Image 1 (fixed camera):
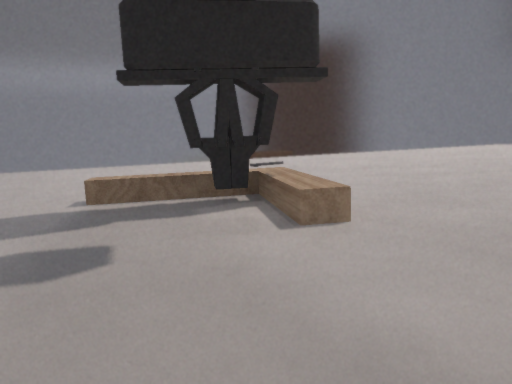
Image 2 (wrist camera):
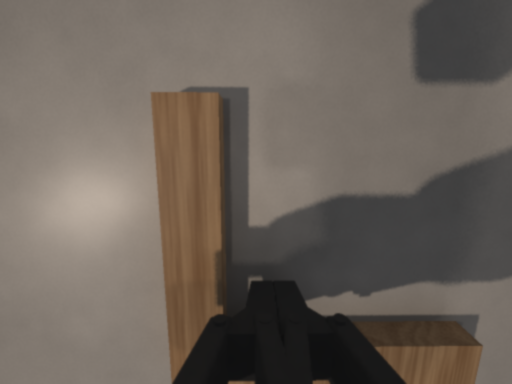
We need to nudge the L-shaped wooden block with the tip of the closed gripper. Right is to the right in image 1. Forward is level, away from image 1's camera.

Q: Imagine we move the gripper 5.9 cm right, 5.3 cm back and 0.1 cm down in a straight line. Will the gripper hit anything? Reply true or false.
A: true
